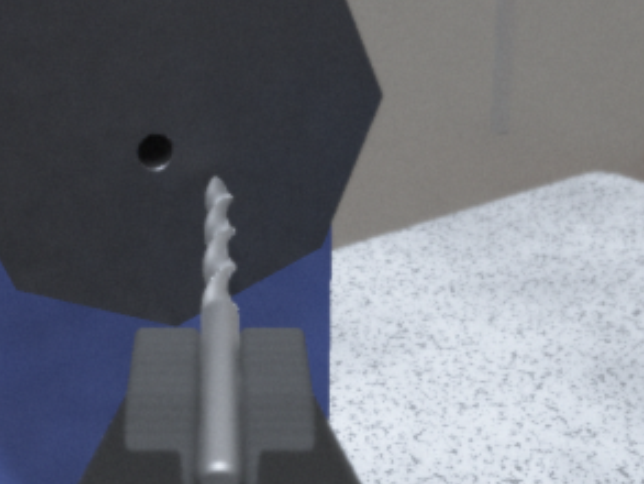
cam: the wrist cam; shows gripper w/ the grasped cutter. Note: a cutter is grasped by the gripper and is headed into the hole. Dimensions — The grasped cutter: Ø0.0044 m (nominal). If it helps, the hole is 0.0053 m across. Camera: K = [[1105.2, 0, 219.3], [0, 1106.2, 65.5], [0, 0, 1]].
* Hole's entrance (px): (155, 151)
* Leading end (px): (219, 189)
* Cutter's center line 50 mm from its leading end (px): (219, 368)
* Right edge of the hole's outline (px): (172, 150)
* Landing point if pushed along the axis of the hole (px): (216, 184)
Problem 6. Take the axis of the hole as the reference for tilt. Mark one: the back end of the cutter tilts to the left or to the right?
left
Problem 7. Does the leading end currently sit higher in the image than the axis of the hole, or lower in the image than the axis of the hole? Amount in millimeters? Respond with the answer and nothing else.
Lower, 6.3 mm
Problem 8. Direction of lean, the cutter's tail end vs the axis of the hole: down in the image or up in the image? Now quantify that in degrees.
Down, 1°
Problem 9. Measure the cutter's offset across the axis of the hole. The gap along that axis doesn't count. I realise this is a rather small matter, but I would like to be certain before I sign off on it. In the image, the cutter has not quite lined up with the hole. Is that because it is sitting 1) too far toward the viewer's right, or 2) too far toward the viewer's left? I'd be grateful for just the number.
1
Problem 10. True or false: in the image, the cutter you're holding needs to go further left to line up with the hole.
True
